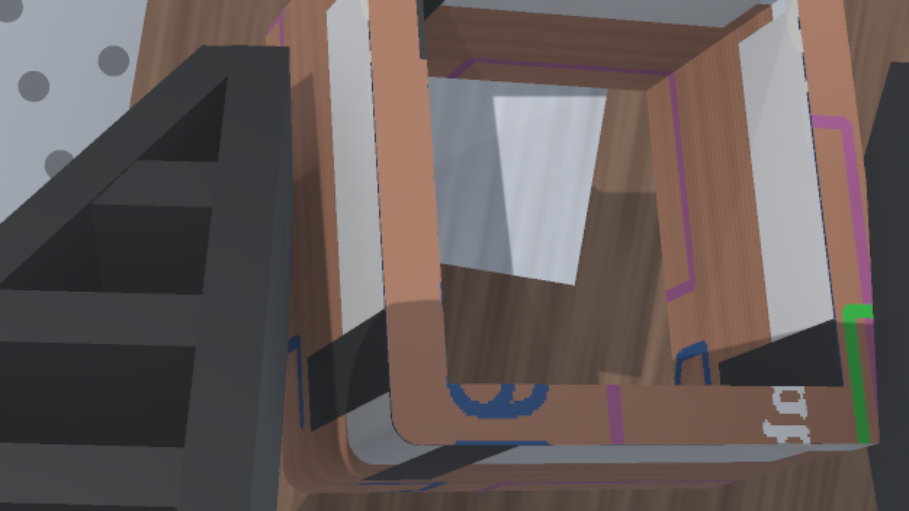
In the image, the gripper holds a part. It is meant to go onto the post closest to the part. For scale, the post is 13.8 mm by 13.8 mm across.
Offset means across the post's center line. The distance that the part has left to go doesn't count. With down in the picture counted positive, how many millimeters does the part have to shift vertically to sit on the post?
-5 mm
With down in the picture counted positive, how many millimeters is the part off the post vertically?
5 mm
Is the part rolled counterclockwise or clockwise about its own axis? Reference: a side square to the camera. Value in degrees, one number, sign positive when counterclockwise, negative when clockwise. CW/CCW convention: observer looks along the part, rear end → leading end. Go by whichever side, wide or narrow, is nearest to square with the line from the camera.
-30
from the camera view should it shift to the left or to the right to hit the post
to the right
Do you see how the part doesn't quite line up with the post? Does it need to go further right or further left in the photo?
It needs to go further right.
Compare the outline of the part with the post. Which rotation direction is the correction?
Clockwise
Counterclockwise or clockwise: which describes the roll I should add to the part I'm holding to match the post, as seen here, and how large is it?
Clockwise, 9°.
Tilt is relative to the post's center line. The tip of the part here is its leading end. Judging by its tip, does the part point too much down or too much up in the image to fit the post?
down
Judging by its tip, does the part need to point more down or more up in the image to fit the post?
up
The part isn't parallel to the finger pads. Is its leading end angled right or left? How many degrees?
Left, 20 degrees
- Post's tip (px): (493, 168)
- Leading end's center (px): (497, 255)
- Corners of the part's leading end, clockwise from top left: (263, 18), (682, 50), (728, 488), (282, 494)
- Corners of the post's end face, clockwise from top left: (410, 50), (608, 85), (574, 285), (376, 252)
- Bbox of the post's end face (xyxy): [376, 50, 608, 285]
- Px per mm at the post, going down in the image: 14.7
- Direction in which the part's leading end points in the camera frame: [-0.34, 0.27, 0.90]
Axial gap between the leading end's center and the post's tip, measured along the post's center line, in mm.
Can't tell exactly from nearly end-on: probably 3 to 17 mm. A look from the side would help.
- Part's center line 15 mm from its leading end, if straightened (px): (545, 271)
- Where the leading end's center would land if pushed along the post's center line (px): (477, 249)
